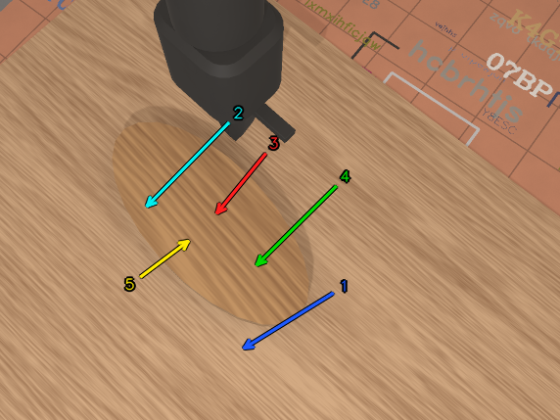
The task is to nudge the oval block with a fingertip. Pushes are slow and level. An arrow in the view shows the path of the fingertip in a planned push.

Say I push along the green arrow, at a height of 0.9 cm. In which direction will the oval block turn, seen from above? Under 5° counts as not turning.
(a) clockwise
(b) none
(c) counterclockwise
a
